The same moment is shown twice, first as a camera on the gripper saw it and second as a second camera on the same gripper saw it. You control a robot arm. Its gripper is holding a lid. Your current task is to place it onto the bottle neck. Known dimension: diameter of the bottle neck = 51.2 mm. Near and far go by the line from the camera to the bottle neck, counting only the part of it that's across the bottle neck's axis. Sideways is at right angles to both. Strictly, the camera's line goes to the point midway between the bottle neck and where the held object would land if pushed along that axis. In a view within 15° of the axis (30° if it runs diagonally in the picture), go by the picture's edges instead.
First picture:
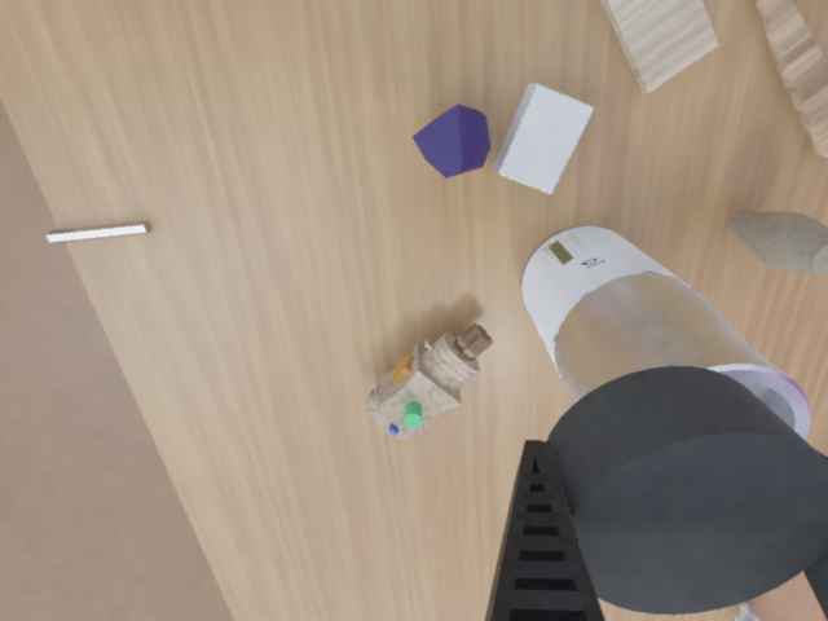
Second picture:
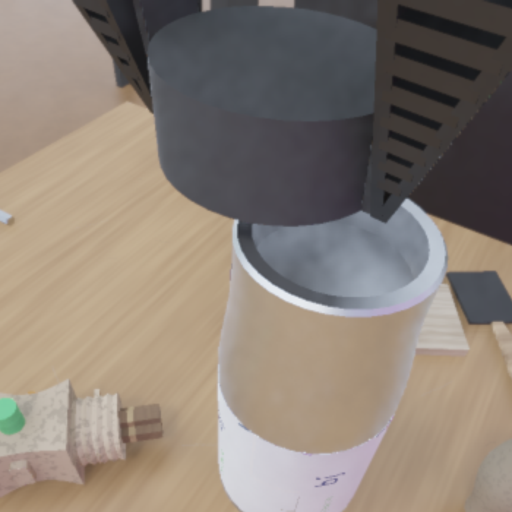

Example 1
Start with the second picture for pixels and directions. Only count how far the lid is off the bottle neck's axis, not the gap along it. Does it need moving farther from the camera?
No.
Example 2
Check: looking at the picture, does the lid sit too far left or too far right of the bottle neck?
Too far left
